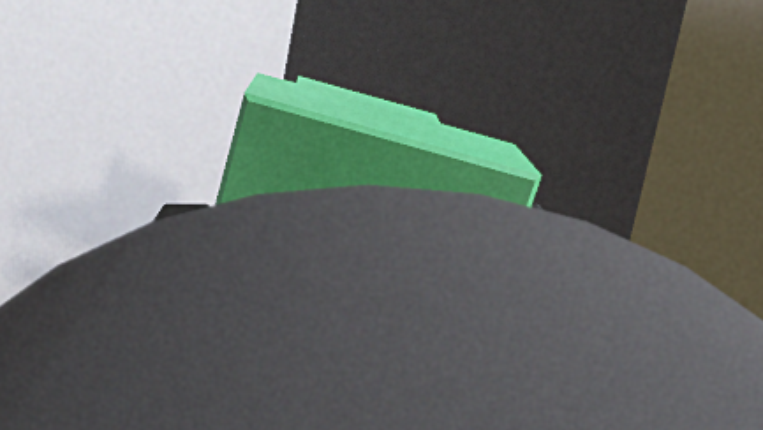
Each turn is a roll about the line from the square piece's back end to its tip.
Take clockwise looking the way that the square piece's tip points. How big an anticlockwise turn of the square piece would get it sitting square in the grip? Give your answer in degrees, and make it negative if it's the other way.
16
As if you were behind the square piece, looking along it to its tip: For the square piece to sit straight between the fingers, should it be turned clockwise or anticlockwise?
anticlockwise
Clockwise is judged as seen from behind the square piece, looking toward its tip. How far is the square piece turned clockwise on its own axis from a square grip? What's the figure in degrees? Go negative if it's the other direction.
16
